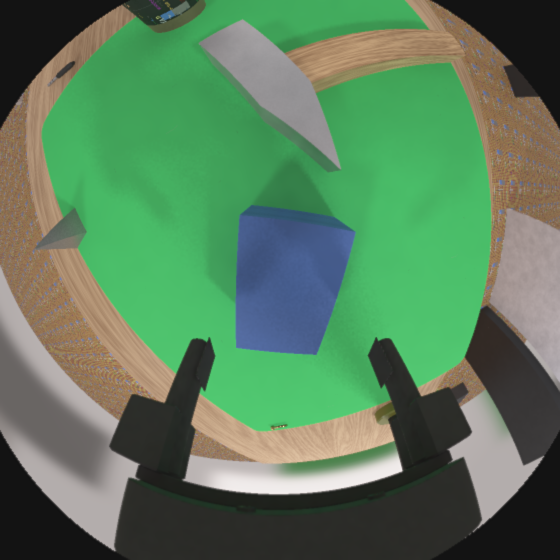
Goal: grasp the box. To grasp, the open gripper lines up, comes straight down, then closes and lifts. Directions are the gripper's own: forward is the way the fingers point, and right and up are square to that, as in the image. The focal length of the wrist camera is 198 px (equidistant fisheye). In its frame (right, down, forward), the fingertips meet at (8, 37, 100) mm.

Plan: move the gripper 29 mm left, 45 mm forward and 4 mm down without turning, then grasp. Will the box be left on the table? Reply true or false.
true

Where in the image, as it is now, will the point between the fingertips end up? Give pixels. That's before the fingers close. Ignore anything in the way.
(251, 306)

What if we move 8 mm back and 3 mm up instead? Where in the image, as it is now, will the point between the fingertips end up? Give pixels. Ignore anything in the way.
(296, 358)

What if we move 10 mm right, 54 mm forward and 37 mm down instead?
(299, 332)
